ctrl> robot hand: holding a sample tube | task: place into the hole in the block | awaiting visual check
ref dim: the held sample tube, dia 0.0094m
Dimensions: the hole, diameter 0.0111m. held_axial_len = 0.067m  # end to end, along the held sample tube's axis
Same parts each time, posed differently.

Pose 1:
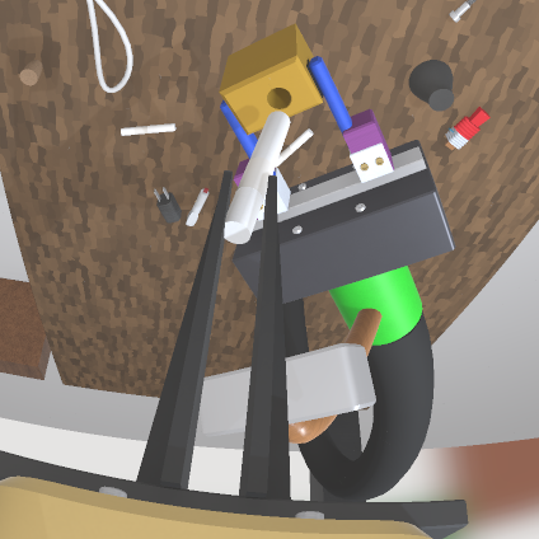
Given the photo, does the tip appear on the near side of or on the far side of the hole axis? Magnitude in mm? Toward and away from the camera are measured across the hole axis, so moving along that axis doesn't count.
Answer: Near side, 5 mm
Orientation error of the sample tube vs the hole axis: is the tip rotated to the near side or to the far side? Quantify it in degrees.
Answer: Near side, 1°

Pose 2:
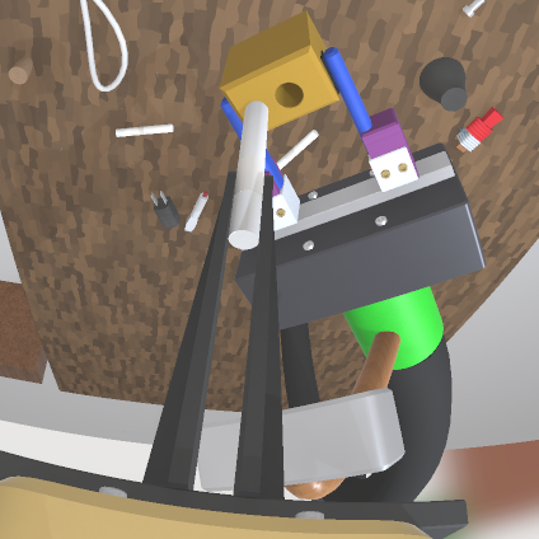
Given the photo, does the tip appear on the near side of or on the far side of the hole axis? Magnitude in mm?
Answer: Far side, 7 mm
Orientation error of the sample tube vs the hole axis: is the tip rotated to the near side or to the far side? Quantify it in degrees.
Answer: Near side, 7°

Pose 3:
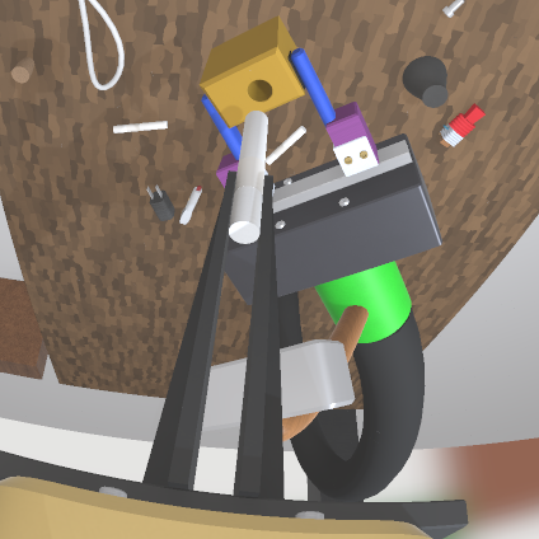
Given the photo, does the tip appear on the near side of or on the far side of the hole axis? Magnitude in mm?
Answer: 0 mm
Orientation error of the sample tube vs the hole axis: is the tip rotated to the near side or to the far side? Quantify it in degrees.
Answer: 0°

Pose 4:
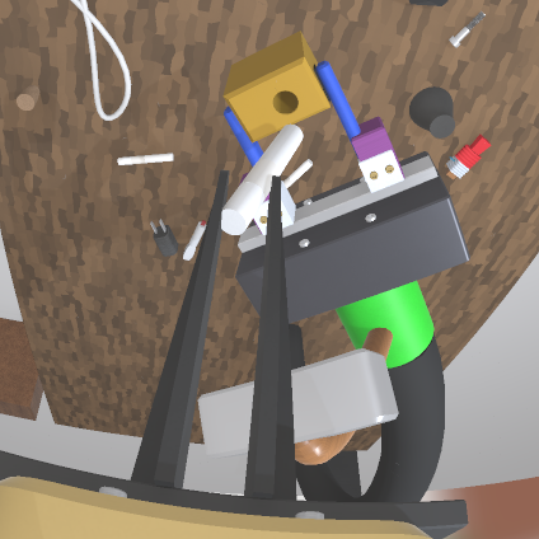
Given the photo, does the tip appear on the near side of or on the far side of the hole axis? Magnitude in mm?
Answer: Far side, 5 mm
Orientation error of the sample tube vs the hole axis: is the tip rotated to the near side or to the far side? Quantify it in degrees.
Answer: Far side, 3°

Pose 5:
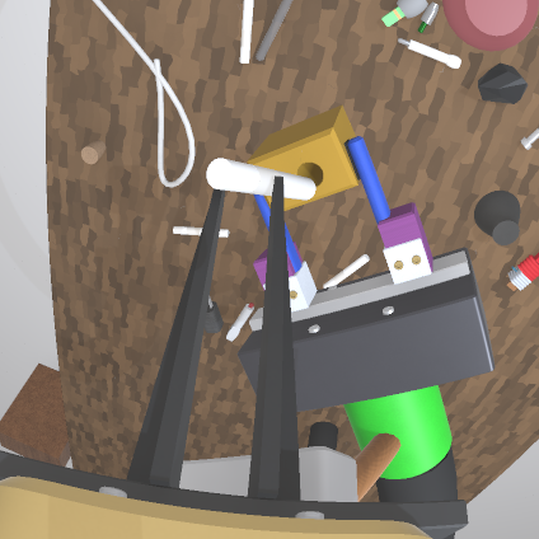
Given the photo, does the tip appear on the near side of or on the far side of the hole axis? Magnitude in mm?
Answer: Far side, 5 mm
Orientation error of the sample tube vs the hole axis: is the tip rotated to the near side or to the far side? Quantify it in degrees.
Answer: Far side, 18°

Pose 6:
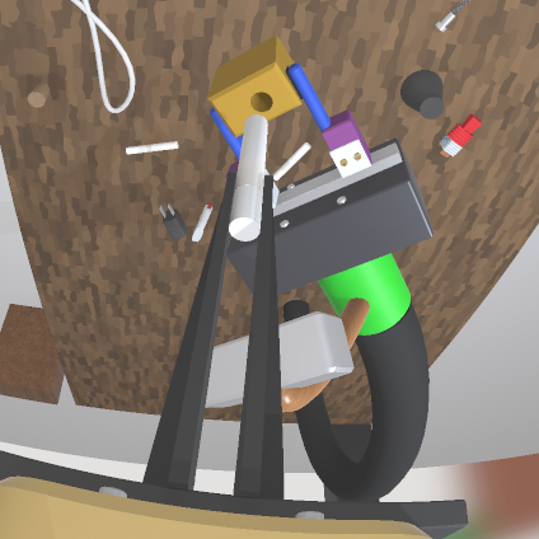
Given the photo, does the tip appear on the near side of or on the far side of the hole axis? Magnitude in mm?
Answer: Near side, 13 mm
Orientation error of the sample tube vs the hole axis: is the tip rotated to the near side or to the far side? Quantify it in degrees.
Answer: 0°

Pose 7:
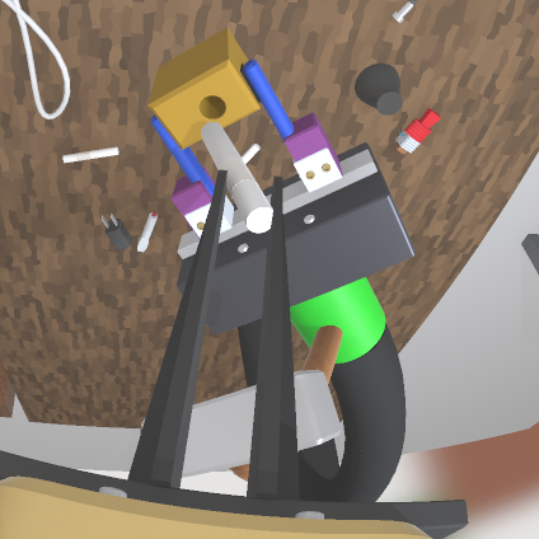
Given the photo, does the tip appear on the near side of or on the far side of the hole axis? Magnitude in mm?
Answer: Far side, 6 mm
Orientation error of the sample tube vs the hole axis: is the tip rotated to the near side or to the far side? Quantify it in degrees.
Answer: Far side, 6°

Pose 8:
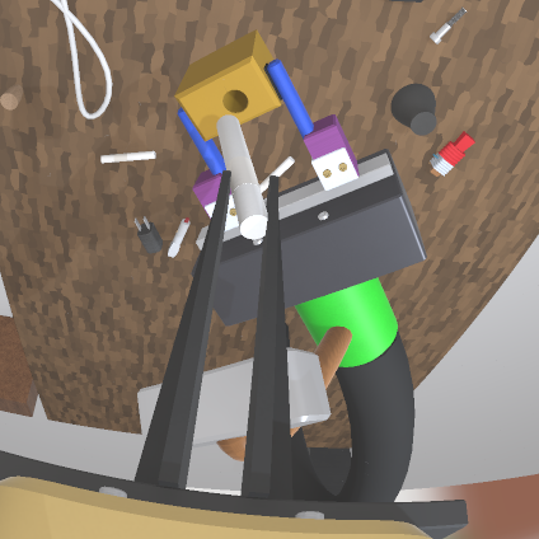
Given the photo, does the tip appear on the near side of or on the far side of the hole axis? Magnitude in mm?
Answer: Far side, 1 mm
